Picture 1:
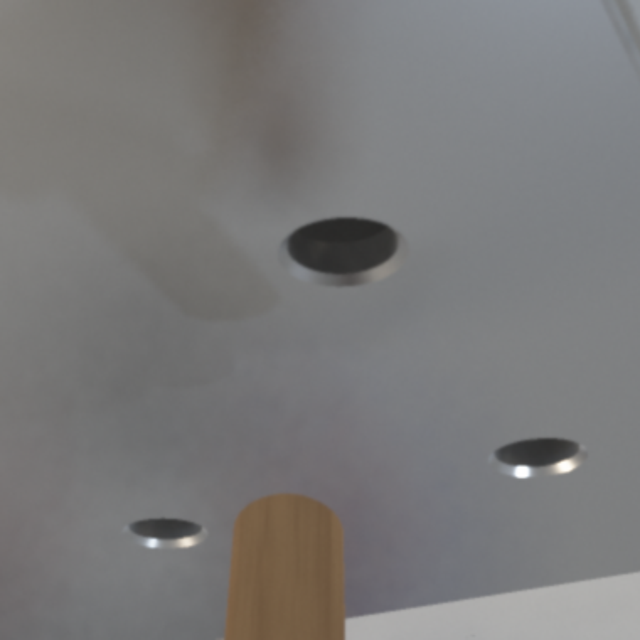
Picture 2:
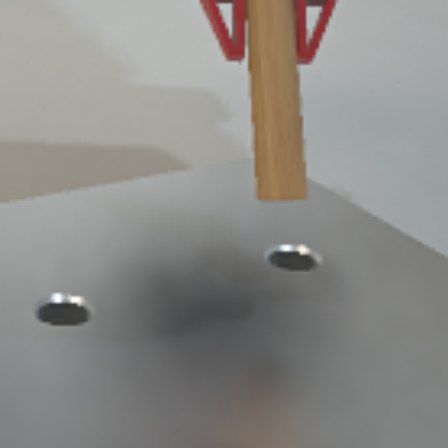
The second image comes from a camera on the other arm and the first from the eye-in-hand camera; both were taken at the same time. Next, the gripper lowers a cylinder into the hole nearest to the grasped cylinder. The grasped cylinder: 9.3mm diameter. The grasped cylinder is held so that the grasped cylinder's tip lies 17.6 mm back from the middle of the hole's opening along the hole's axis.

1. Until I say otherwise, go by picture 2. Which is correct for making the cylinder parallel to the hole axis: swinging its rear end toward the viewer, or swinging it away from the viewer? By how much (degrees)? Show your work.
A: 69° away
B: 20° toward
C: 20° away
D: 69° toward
If it were straight, the cylinder would be seen about 68° from end-on
It's seen about 88° from end-on
Its rear end leans 88 - 68 = 20° away from the viewer, so its leading end points toward the viewer
=> B
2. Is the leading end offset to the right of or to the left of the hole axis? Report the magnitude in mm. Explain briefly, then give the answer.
Leading end at (282, 200), hole at (292, 257)
Gap along the axis ≈ 17.6 mm
Pushed straight in, it lands at (279, 293)
Its miss has a component of 12.4 px to the left
Scale that way ≈ 5.38 px/mm
Offset = 12.4 / 5.38 = 2.3 mm
=> left, 2.3 mm
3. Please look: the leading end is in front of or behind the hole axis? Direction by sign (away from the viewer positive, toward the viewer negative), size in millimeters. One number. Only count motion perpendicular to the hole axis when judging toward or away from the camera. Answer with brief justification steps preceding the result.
Picture 2: leading end at (282, 200), hole at (292, 257)
Picture 1: leading end at (288, 528), hole at (343, 253)
Let g be the gap along the axis, d the offset away from picture 2's camera, and s the offset to the right in picture 2
s ≈ -2.3 mm
In picture 2 it looks 9.6 mm out along the axis: 0.91 g + 0.41 d = 9.6
In picture 1 it looks 22.7 mm out along the axis: 0.85 g - 0.5 d + 0.13 s = 22.7
Solving: g = 17.7 mm, d = -15.9 mm
=> -15.9
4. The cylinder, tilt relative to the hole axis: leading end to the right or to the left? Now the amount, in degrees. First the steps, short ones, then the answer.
Leading end at (282, 200)
30 mm back along its center line: (271, 32)
If it were straight, that would be at (288, 38)
The difference has a component of 18.0 px to the left
At about 5.46 px/mm, that's 18.0 / 5.46 = 3.3 mm
Its rear end leans asin(3.3 / 30) = 6° that way, so its leading end points to the right
=> right, 6°
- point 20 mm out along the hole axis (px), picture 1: (357, 489)
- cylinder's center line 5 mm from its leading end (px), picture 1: (286, 579)
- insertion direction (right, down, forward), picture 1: [0.00, -0.74, 0.67]
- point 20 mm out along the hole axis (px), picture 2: (296, 157)
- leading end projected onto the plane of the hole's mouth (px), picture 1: (284, 337)
